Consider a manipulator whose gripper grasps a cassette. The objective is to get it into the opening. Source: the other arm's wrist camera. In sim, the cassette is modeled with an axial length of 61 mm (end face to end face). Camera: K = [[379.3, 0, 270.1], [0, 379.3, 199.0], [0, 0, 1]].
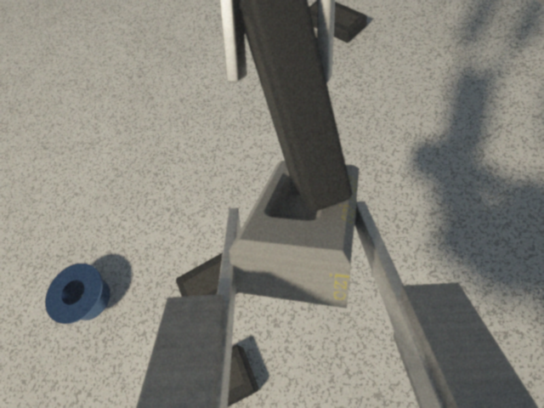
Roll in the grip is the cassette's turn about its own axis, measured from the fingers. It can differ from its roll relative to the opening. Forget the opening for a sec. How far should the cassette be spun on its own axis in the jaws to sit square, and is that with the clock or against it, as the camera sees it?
25 degrees with the clock

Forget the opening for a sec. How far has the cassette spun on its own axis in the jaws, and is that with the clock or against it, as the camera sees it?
25 degrees against the clock

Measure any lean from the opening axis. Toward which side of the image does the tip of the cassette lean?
Right

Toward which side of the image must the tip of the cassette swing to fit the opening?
Left

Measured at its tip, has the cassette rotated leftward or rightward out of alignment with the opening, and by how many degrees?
Rightward, 15°

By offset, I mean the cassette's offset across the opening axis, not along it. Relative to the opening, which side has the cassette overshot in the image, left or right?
Right

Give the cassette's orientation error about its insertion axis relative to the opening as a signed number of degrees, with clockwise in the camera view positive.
-24°

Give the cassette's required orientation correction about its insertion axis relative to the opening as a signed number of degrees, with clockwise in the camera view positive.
24°
